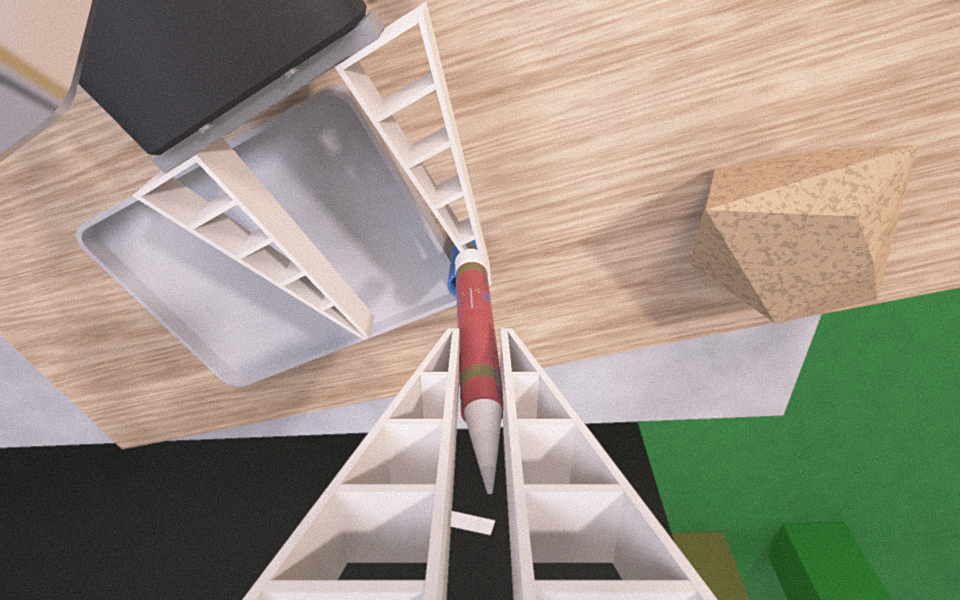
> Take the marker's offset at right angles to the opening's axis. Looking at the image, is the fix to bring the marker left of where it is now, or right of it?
The fix is to bring it left.
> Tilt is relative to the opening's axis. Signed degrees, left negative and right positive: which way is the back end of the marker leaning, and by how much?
+5°
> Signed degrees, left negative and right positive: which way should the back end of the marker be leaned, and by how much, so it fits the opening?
-5°
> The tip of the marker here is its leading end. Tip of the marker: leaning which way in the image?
Left
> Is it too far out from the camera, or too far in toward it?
Too far in toward the camera, 27 mm.
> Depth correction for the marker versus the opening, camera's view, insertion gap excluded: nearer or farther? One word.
farther
